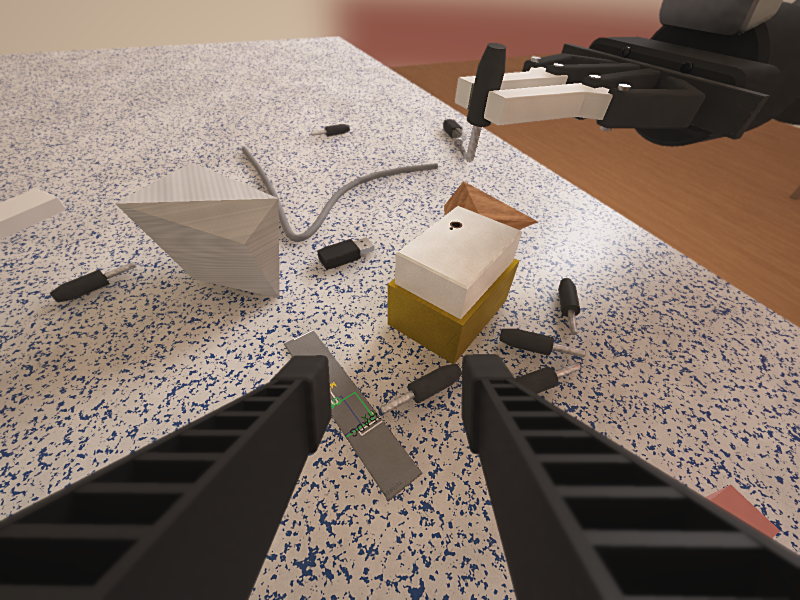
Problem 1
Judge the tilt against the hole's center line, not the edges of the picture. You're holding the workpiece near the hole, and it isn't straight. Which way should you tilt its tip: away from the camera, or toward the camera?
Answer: toward

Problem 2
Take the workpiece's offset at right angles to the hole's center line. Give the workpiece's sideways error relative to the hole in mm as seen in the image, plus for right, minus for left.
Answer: +1.3 mm

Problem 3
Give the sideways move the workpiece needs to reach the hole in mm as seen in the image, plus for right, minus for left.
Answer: -1.3 mm

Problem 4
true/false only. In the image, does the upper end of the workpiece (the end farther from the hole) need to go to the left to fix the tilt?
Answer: true

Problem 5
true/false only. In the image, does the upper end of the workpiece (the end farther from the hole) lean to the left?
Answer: false

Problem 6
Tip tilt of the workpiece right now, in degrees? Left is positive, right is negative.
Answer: +4°
